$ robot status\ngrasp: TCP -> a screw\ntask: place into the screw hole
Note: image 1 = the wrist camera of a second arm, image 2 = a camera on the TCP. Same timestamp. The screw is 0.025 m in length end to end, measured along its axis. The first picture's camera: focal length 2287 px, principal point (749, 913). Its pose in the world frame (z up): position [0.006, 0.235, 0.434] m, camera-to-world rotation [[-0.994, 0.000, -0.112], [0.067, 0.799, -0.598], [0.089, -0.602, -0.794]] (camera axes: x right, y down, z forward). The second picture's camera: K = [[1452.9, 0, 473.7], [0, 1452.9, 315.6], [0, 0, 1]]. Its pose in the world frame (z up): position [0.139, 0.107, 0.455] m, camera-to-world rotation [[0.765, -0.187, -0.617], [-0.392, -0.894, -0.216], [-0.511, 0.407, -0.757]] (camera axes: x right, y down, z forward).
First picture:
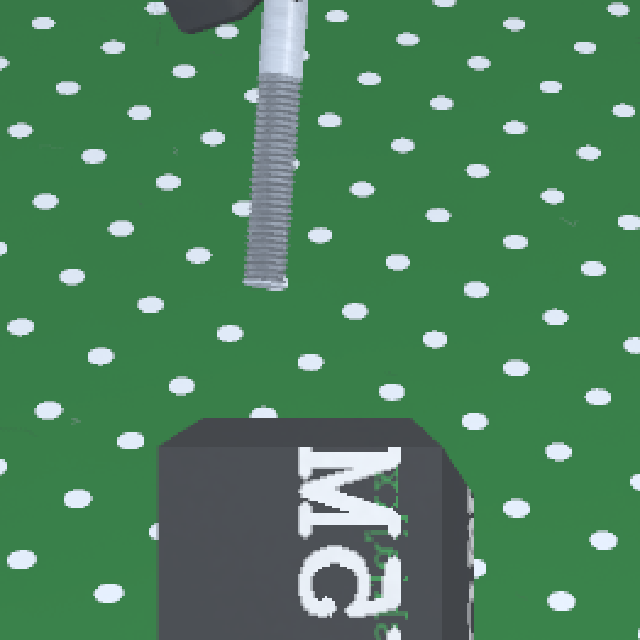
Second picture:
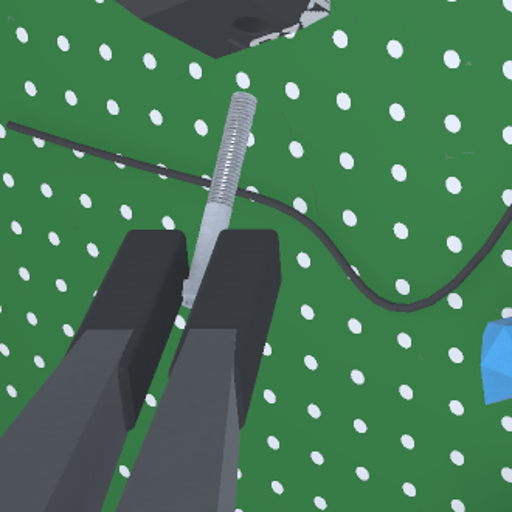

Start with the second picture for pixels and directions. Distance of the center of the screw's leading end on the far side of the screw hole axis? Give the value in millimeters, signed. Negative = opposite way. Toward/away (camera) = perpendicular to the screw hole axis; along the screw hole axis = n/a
-2.7
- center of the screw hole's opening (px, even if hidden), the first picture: (292, 445)
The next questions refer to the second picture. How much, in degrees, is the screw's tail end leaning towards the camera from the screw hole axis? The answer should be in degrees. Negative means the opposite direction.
1
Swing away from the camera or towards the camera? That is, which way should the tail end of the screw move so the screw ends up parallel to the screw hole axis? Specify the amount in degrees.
1° away
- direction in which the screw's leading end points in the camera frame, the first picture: [-0.11, 0.99, 0.13]
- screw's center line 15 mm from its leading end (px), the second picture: (216, 217)
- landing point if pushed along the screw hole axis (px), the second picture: (248, 15)
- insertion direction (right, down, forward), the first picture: [0.00, 1.00, 0.00]
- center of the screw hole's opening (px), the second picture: (251, 26)
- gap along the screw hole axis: 10.5 mm
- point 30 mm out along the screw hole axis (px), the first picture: (293, 16)
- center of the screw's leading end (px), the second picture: (244, 97)
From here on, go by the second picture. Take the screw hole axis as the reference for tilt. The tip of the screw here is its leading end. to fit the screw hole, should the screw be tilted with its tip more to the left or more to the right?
left
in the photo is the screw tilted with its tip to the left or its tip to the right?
right
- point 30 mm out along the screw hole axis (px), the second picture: (242, 267)
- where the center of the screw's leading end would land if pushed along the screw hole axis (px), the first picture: (264, 438)
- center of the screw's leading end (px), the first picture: (264, 286)
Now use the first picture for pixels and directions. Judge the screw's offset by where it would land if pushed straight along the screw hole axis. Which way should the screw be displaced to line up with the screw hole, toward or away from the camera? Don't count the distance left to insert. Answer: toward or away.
away
